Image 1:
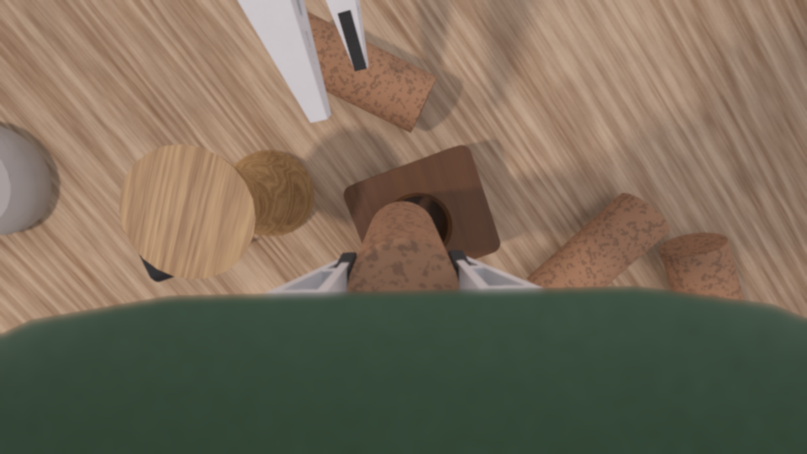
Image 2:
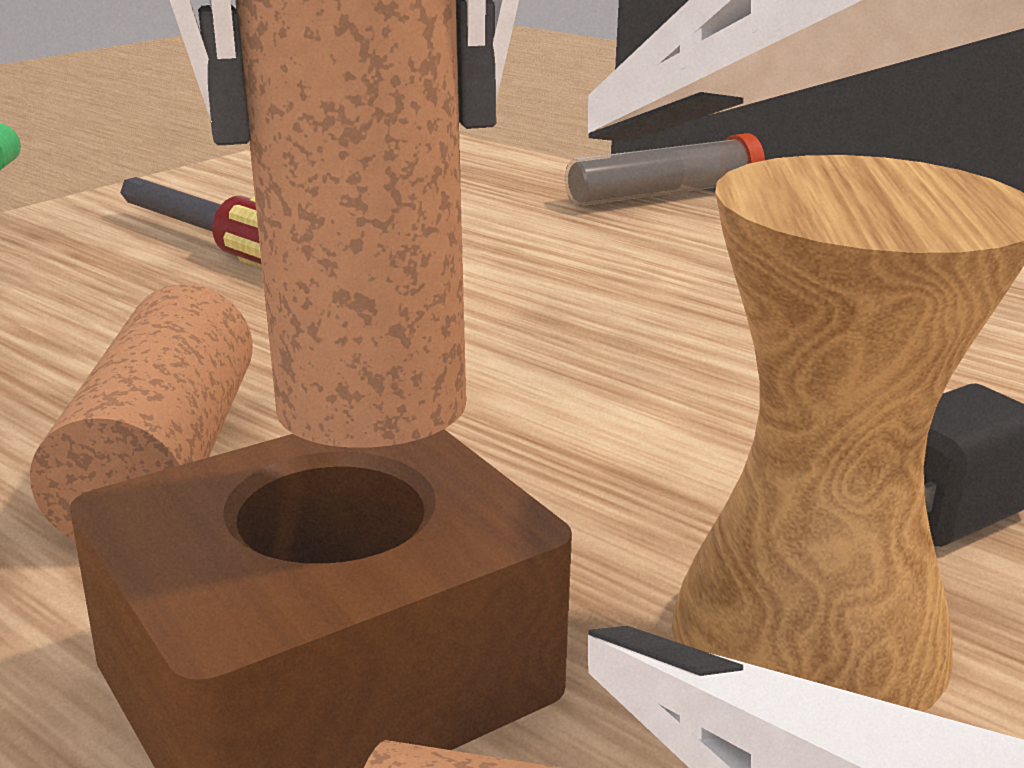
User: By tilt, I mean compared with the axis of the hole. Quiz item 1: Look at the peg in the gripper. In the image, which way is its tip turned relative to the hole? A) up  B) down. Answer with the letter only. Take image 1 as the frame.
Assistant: A
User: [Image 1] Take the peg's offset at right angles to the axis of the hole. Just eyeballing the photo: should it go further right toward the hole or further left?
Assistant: It should go further right.
